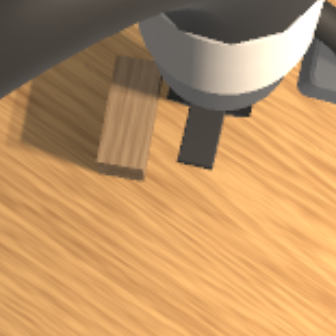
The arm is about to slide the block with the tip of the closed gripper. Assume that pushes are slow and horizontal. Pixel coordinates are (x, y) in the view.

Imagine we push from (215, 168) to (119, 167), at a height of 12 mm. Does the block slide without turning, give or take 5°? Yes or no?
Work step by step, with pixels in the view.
In the view, it goes mostly left.
The center of mass is at (130, 118).
The push's line passes below the center of mass.
Pushing left, below the center of mass, turns it clockwise.
Answer: No
